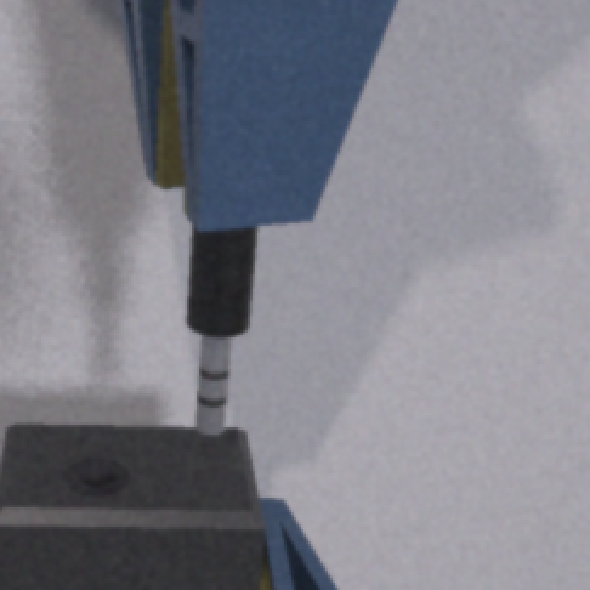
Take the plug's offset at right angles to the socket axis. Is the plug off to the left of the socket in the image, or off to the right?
It's off to the right.
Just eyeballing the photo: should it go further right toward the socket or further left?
It should go further left.
